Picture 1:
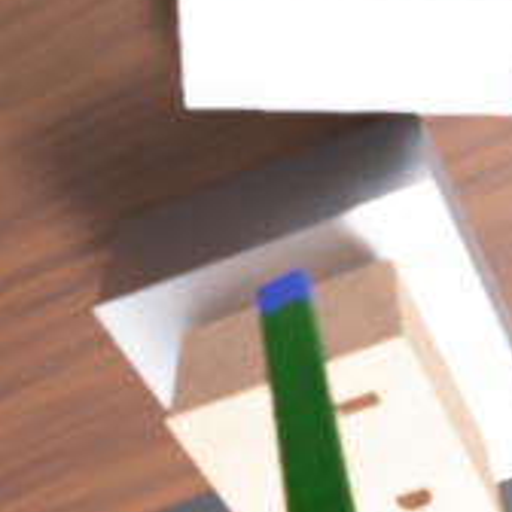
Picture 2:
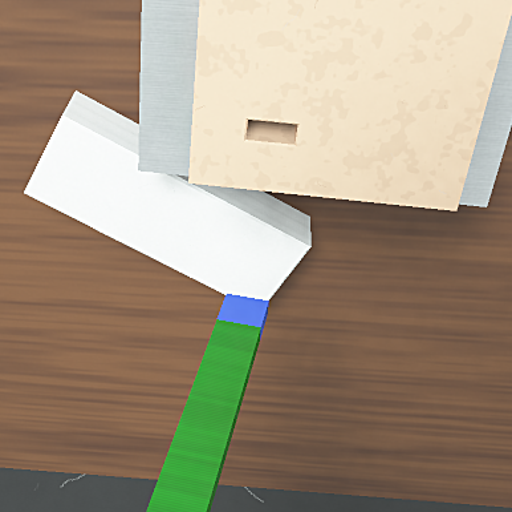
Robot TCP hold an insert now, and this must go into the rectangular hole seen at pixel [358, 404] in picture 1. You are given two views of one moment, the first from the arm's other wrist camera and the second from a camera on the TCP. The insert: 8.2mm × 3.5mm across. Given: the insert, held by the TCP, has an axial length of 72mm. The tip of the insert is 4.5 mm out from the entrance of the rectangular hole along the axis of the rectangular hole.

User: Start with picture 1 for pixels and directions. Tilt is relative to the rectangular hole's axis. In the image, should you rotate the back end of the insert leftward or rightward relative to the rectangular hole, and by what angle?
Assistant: Leftward, 7.2°
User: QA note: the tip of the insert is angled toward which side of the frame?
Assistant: Left
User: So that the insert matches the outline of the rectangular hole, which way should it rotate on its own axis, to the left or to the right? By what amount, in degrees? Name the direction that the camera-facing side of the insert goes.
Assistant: Right, 1.9°
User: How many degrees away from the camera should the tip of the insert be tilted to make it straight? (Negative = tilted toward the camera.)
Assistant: -4.1°
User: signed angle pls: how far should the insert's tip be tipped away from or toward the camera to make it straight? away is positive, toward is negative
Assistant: -4.1°
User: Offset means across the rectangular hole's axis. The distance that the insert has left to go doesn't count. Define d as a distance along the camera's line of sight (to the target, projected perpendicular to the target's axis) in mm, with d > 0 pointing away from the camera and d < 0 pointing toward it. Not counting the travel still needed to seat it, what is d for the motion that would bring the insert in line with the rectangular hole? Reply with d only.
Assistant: 31.4
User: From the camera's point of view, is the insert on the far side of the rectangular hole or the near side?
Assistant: The near side
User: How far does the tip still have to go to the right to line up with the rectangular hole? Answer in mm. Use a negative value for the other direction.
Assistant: +13.2
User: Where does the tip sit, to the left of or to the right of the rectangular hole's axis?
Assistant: Left
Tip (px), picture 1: [282, 285]
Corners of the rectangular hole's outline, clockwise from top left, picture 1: [332, 404], [375, 390], [382, 403], [341, 418]
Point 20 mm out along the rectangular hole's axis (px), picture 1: [361, 487]
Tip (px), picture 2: [247, 304]
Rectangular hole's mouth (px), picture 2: [271, 133]
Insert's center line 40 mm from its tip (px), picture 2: [195, 461]
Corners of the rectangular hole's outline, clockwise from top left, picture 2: [247, 120], [297, 125], [294, 145], [245, 140]
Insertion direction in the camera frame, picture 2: [0.11, -0.56, 0.82]
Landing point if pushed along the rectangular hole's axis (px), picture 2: [248, 289]
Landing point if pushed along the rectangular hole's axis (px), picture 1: [283, 269]
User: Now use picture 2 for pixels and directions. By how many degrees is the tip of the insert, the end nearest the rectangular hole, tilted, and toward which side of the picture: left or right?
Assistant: 8.3° to the right
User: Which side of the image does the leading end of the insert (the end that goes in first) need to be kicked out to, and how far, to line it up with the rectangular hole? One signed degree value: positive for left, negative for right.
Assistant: 8.3°
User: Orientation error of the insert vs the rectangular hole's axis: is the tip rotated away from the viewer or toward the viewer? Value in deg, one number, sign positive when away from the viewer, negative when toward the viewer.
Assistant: -0.6
